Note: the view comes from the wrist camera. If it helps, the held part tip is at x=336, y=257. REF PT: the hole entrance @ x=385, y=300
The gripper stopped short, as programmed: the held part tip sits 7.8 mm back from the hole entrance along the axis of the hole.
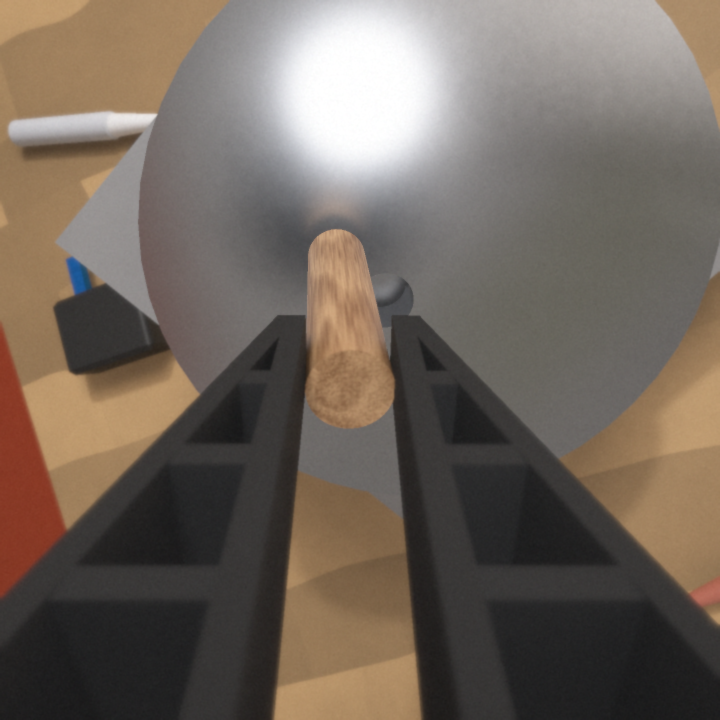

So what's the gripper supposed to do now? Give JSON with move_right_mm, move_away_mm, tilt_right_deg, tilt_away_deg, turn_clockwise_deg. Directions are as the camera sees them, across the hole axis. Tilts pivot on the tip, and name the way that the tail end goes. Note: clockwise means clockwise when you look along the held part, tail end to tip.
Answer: {"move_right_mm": 8.7, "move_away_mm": 13.7, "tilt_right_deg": 0, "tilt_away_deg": -4, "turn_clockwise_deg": 0}

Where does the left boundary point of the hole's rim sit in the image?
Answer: x=357, y=305

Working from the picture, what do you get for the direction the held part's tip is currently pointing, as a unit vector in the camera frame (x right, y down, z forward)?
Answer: [-0.06, -0.45, 0.89]

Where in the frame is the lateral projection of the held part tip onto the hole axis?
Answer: x=388, y=312

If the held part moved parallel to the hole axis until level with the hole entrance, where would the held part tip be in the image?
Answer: x=336, y=248
